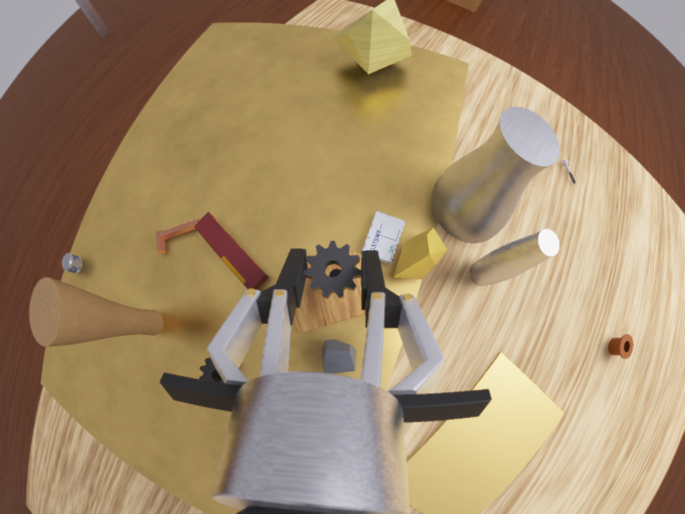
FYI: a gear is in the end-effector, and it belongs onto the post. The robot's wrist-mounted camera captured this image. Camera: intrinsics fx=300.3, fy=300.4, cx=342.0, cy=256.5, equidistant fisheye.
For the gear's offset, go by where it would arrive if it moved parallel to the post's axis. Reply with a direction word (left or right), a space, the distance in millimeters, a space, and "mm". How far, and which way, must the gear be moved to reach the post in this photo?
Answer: right 1.5 mm

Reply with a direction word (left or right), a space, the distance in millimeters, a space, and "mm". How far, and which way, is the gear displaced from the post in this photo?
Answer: left 1.5 mm

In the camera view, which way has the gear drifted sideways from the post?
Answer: To the left

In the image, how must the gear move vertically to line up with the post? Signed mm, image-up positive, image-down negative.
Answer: -1.2 mm
